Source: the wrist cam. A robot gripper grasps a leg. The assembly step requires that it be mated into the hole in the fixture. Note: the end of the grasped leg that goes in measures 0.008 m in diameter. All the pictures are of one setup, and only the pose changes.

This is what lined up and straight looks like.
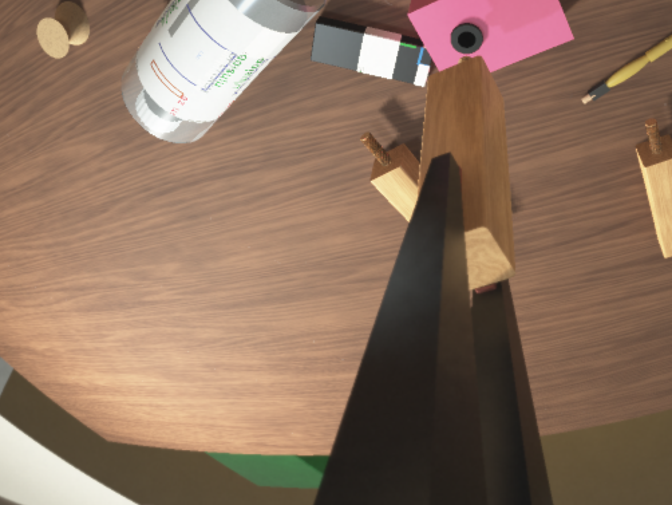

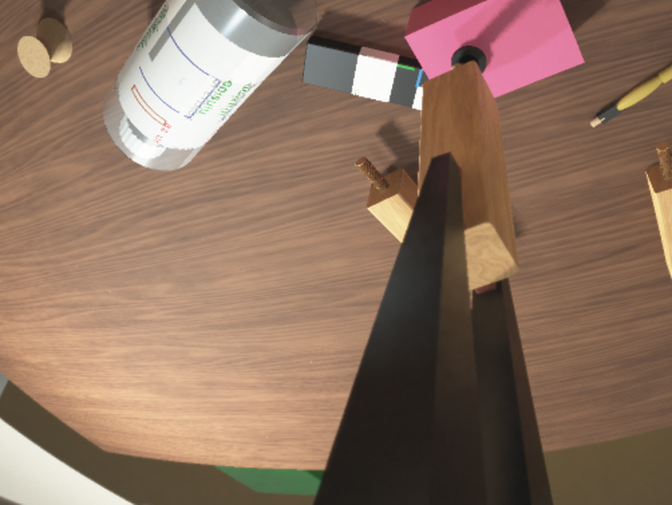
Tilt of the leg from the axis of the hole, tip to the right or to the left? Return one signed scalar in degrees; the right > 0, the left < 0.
-2

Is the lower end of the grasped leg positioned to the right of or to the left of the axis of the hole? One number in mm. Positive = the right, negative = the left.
-4.4

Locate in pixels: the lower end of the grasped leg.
(459, 70)

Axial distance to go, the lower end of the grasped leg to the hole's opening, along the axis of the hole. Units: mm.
2.4 mm
